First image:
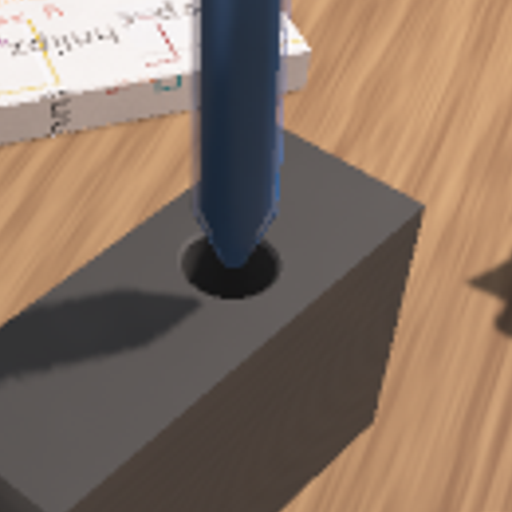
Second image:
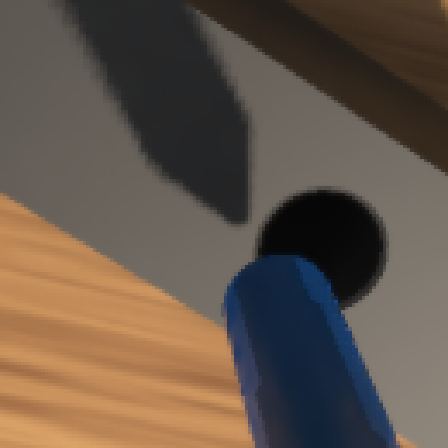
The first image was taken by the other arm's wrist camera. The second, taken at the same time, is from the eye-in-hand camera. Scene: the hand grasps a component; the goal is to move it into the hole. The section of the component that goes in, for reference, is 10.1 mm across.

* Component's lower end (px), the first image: x=233, y=261
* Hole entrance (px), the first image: x=229, y=262
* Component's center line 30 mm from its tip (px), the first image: x=238, y=61
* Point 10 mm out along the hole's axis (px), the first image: x=235, y=204
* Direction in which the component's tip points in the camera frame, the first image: [0.09, 0.73, 0.68]
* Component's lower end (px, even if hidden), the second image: x=268, y=278
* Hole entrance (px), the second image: x=321, y=250
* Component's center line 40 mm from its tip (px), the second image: x=322, y=438
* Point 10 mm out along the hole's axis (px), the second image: x=335, y=287
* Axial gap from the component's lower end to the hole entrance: 6 mm
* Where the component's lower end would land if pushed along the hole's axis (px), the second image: x=262, y=257
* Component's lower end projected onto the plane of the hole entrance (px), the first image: x=229, y=294
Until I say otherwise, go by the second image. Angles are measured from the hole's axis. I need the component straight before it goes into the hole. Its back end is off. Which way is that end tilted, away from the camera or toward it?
Toward the camera.
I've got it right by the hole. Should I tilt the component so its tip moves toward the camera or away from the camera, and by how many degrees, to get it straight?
Tip toward the camera, 4°
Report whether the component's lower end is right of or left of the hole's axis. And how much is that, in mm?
Left, 6 mm
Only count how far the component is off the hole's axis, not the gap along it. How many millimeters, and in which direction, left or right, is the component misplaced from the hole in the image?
6 mm, left
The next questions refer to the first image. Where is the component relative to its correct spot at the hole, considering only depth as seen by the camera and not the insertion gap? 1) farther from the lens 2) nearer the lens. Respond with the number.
2
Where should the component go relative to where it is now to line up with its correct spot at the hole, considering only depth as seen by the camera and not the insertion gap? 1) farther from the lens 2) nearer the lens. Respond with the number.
1
